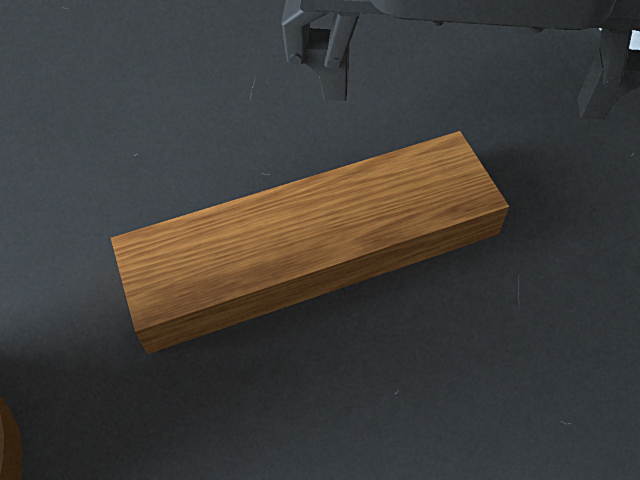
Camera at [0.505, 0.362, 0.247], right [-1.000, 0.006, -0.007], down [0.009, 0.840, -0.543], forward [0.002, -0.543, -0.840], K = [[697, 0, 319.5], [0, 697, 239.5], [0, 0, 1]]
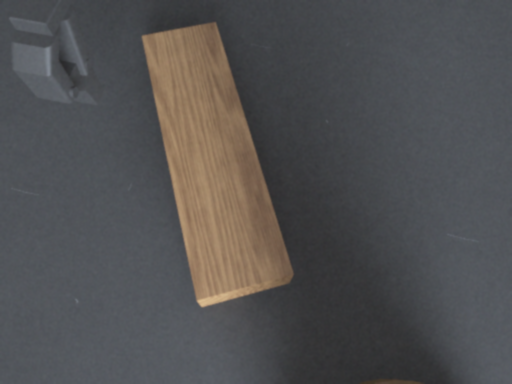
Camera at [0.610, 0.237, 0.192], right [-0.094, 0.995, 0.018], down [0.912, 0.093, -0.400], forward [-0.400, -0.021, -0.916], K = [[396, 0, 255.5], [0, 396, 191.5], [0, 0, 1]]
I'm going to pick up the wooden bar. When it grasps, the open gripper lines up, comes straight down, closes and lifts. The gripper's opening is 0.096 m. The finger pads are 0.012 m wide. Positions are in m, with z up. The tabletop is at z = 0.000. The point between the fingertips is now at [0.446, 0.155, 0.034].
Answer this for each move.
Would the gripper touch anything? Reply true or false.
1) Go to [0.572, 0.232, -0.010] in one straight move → true
